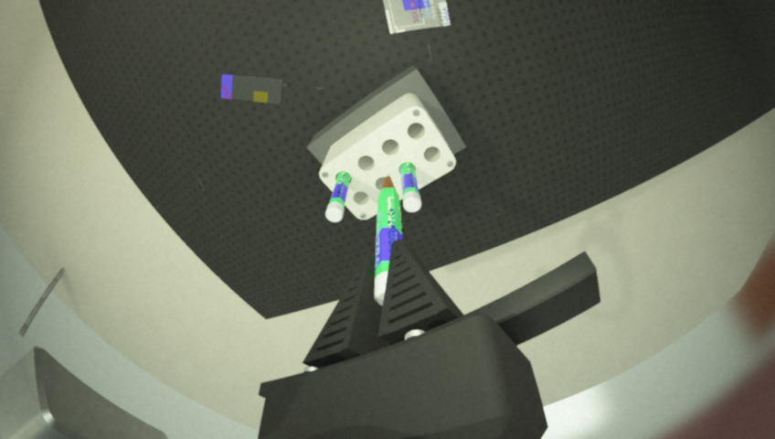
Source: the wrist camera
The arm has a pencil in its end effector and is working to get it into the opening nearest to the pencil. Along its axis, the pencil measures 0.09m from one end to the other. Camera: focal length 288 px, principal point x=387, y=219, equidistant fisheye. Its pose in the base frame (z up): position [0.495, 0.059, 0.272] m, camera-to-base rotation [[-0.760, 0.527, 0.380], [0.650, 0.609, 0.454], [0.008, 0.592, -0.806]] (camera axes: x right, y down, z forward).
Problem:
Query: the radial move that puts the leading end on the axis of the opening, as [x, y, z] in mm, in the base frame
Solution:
[-0.9, 2.3, 0.0]

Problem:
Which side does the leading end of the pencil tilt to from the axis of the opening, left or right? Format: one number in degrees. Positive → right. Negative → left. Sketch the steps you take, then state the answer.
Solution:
Leading end at x=388, y=173
50 mm back along its center line: x=389, y=225
If it were straight, that would be at x=389, y=225
The difference has a component of 0.0 px right
At about 2.3 px/mm, that's 0.0 / 2.3 = 0.0 mm
Its tail end leans asin(0.0 / 50) = 0° that way
Final answer: 0

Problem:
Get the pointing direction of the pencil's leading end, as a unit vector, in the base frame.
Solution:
[0.00, 0.00, -1.00]

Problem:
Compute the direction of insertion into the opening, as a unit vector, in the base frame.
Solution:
[0.00, 0.00, -1.00]

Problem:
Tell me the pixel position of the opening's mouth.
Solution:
x=390, y=147

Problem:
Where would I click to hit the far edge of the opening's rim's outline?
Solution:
x=390, y=155

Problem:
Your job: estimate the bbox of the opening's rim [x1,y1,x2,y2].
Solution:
[381, 139, 399, 155]

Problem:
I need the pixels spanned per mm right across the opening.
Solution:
1.4

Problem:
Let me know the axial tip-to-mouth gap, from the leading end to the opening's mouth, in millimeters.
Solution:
43.1 mm

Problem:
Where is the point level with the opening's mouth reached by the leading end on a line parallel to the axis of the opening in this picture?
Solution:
x=387, y=145
